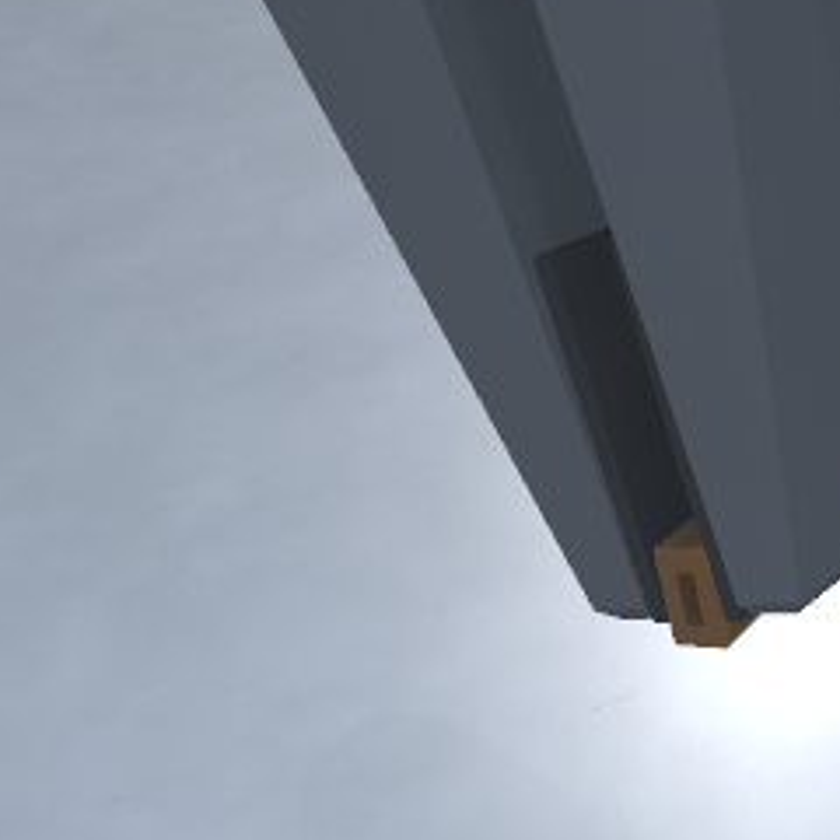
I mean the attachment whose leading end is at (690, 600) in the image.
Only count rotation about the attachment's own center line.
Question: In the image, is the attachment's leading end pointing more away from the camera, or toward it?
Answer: toward

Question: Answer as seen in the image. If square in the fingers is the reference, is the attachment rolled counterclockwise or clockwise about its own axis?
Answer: clockwise
